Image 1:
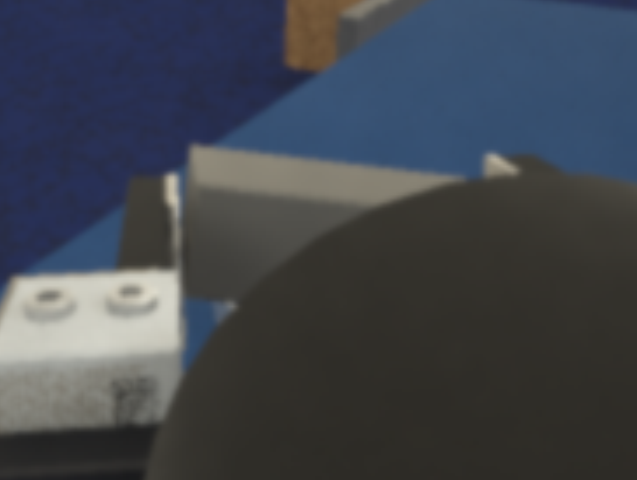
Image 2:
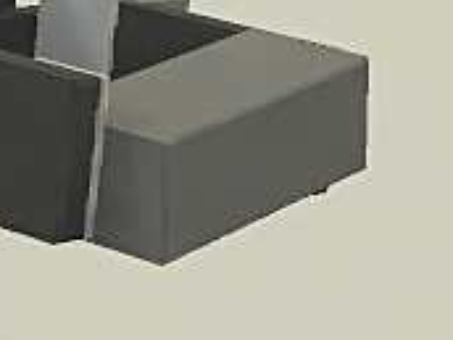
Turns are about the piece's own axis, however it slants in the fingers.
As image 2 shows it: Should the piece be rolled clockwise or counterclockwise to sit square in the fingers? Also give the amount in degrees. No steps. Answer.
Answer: Clockwise, 10 deg

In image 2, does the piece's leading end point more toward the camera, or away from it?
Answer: Toward
